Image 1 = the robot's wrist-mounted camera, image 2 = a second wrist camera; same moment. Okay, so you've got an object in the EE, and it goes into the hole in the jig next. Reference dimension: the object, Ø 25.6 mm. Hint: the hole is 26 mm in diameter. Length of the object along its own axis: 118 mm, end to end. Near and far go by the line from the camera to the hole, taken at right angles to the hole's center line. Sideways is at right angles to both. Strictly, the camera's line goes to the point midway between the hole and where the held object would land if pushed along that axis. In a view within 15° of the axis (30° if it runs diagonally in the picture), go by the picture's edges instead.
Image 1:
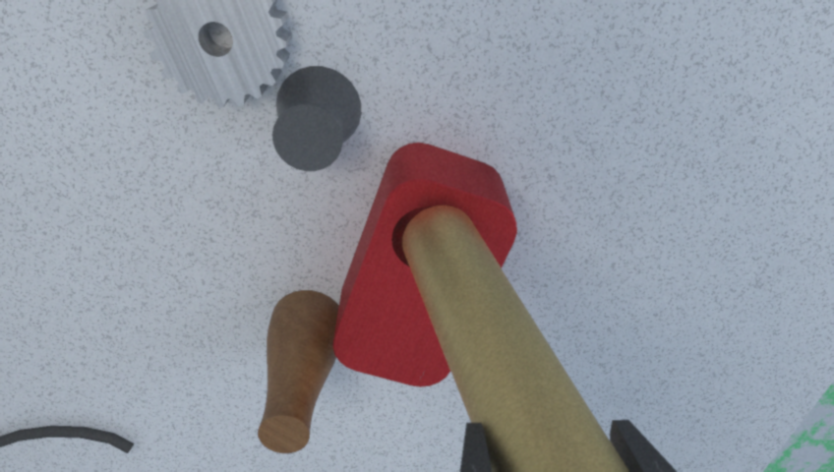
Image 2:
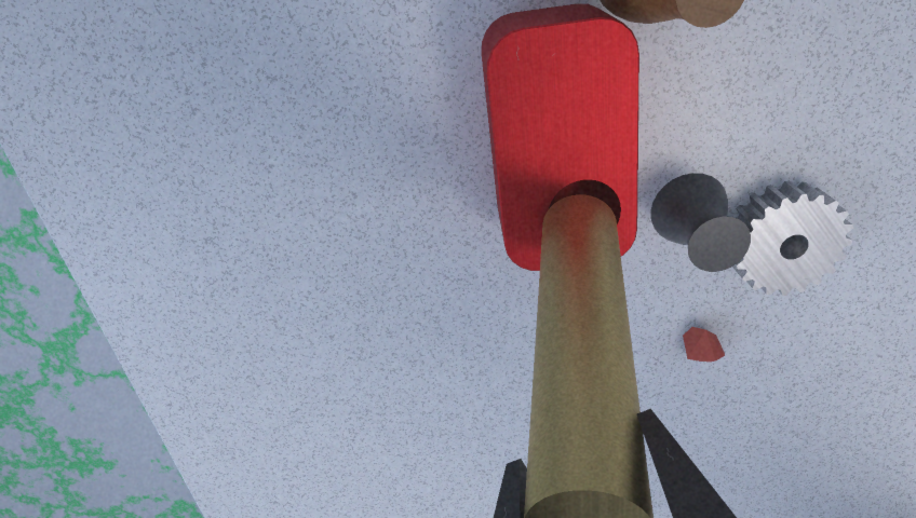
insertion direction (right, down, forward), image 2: [-0.02, -0.48, 0.88]
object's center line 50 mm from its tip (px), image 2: (581, 315)
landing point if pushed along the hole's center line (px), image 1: (438, 234)

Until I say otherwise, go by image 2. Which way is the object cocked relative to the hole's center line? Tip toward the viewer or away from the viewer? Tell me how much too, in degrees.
toward, 0.6 degrees

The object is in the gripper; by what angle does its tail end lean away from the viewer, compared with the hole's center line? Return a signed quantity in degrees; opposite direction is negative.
+0.6
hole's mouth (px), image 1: (428, 239)
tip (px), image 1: (438, 239)

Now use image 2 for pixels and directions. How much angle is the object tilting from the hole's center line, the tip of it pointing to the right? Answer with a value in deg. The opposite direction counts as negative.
+10.8

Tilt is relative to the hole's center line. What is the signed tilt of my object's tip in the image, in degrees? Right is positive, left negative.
10.8°
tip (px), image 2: (579, 226)
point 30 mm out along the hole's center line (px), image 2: (603, 253)
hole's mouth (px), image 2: (584, 213)

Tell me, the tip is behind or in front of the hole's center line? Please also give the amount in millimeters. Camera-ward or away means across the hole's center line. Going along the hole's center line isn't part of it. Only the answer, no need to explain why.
behind, 2.1 mm

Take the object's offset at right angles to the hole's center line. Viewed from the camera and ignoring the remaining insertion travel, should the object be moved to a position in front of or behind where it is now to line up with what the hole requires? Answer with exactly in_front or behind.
in_front
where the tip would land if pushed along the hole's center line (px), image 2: (577, 222)
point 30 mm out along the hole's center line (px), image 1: (431, 286)
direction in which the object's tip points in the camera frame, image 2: [0.14, -0.55, 0.82]
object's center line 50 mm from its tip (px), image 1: (480, 321)

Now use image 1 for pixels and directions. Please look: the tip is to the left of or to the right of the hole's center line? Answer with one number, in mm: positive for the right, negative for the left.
+3.6

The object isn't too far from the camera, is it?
No, it isn't.

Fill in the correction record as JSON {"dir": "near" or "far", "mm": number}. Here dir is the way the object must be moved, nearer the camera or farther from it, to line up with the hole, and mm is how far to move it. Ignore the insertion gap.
{"dir": "far", "mm": 1.8}
